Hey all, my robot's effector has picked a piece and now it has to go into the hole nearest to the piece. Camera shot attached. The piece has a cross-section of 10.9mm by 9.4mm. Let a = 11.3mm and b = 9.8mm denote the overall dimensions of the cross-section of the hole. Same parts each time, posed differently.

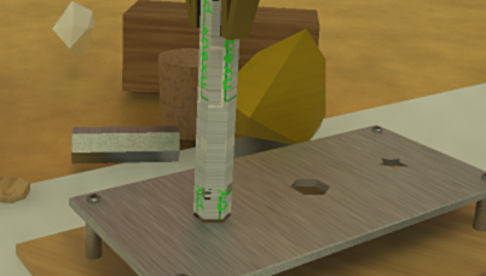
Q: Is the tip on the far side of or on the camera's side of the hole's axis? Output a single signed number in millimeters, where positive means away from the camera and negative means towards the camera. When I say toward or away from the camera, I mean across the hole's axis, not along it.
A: 0
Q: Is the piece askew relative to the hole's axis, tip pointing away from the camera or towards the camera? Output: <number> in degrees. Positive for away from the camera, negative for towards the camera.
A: 0
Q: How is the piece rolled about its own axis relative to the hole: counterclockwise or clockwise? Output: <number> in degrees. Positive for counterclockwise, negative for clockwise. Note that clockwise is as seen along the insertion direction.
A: 0
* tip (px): [212, 212]
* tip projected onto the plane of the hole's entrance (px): [212, 214]
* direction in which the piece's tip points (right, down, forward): [-0.04, 0.97, 0.25]

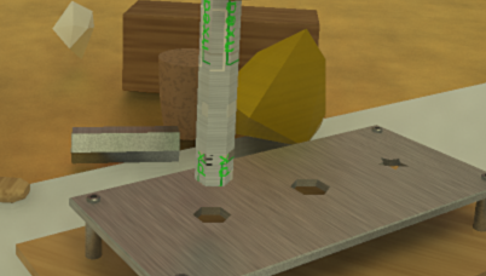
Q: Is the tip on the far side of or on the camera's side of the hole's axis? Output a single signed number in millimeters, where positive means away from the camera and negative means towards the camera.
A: 0
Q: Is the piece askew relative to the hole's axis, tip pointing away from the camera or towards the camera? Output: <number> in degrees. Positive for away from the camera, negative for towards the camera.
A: 0
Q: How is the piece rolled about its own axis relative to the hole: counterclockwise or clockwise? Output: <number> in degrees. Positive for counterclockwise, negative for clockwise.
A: 0
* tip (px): [213, 179]
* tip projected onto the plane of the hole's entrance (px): [212, 214]
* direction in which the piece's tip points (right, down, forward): [-0.04, 0.97, 0.25]
